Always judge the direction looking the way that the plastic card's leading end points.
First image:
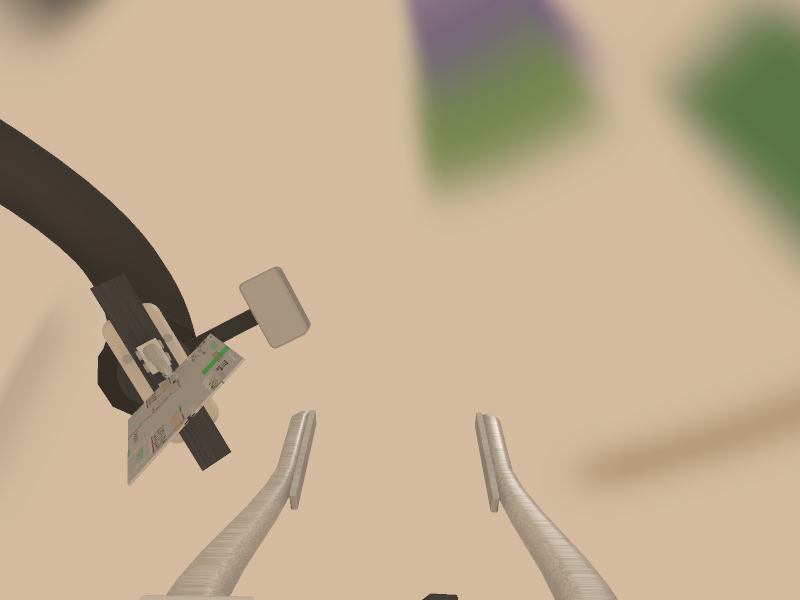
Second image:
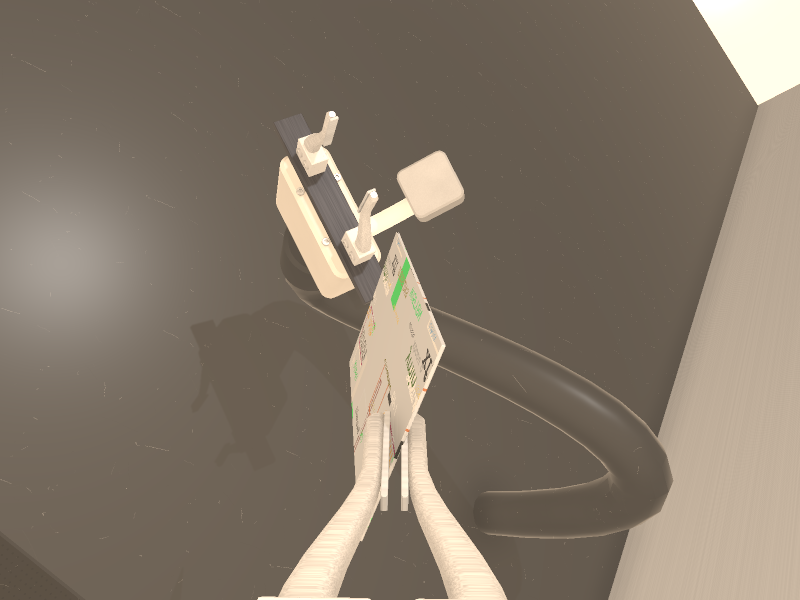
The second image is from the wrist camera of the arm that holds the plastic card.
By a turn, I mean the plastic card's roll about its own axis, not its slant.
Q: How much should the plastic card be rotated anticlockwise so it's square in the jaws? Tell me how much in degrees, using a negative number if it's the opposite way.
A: +19
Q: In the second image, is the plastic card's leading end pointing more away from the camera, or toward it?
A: away
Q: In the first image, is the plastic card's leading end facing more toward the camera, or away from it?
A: toward
